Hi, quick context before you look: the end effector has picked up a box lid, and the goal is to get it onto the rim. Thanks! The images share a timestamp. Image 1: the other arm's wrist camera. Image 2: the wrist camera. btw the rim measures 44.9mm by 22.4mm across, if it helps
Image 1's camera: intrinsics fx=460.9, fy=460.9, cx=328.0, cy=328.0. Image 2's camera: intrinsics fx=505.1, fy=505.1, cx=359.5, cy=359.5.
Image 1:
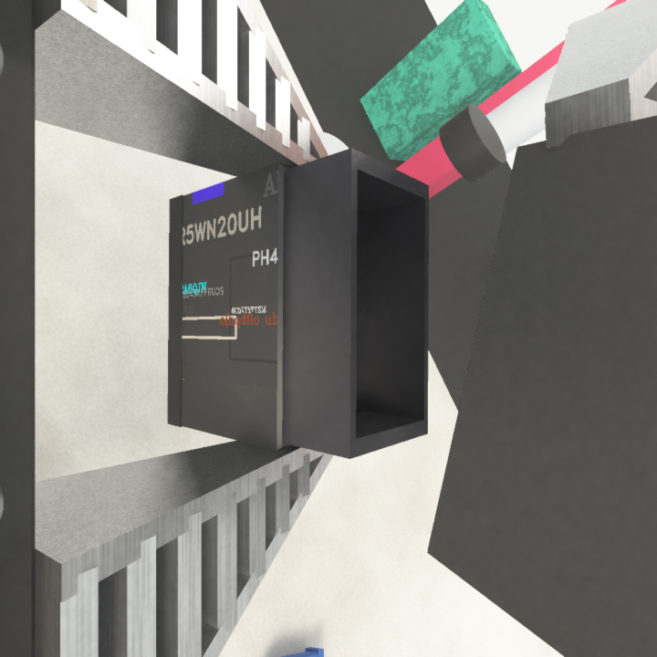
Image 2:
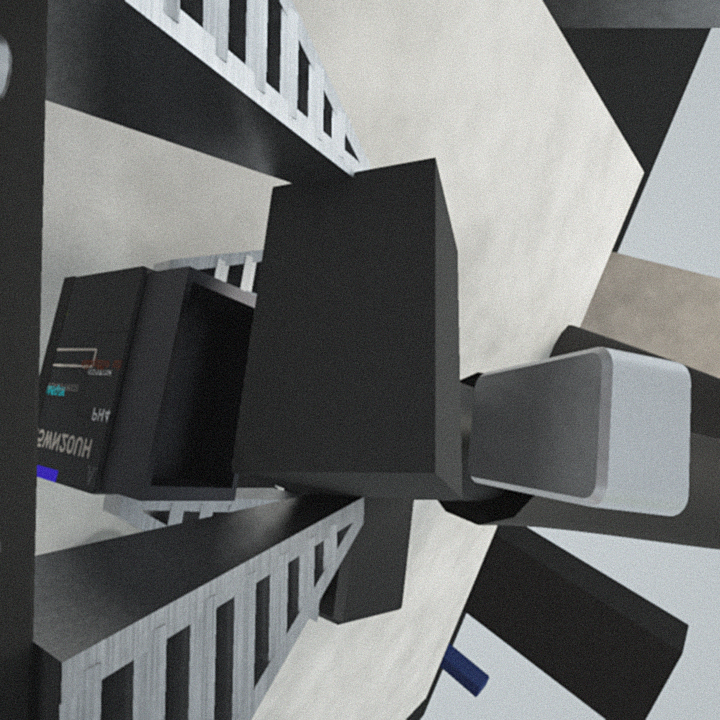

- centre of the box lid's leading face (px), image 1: (534,364)
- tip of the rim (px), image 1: (394,306)
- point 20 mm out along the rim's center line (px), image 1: (520,301)
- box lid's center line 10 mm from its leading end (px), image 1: (611,381)
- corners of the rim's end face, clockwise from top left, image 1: (351,147), (428,185), (427,433), (350,459)
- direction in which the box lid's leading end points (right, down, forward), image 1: [-0.53, -0.13, 0.84]
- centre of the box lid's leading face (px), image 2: (289,346)
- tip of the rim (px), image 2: (213,389)
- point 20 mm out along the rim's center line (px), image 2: (284,394)
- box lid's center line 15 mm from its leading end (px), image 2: (368,340)
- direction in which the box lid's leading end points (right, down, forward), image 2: [-0.95, 0.06, 0.30]
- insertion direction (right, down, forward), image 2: [-0.82, -0.01, 0.57]
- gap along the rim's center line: 21.2 mm
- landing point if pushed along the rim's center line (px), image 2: (212,346)
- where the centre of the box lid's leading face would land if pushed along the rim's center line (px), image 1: (401,358)
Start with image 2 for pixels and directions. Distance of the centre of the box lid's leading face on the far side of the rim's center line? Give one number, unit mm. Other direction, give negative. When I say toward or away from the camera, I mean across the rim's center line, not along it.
-0.6
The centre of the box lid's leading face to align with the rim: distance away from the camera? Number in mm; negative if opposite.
0.6
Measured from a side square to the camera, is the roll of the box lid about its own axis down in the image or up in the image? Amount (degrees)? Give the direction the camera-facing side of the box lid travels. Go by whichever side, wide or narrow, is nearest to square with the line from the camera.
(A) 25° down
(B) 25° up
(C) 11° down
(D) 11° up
B
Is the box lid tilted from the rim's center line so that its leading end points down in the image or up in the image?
down
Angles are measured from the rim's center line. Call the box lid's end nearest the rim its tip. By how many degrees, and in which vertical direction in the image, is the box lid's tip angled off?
5° down
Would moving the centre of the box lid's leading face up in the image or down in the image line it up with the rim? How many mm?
8.8 mm down
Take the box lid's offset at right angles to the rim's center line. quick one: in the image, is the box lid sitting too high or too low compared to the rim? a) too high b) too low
a
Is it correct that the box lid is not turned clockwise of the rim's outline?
No
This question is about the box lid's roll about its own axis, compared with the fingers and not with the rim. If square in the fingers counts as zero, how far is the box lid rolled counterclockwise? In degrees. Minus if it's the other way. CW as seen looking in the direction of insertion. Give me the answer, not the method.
-21
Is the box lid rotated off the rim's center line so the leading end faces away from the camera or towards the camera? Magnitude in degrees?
17° towards
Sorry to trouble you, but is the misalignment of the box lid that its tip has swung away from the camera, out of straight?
No
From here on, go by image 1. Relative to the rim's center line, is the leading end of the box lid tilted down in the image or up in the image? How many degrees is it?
8° up
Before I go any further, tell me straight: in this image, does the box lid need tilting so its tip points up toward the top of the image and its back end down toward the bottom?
No
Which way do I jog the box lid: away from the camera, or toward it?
toward
